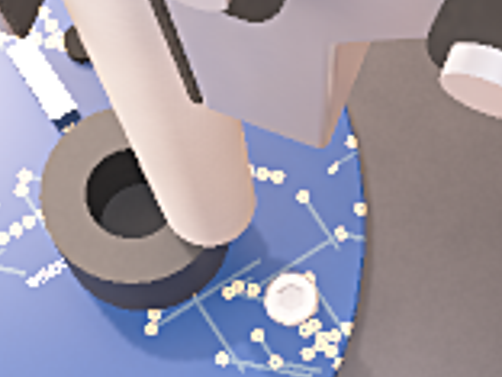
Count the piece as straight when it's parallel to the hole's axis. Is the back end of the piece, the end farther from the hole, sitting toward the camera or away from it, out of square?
Toward the camera
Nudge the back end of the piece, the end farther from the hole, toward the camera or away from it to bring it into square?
Away from it
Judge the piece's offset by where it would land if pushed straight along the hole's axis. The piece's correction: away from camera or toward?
Away from the camera.
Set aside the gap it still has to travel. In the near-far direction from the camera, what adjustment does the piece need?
Move it farther from the camera.
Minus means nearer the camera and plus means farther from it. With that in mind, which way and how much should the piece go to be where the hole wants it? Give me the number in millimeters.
+3.9 mm
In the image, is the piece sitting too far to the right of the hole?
Yes
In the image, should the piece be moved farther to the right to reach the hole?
No
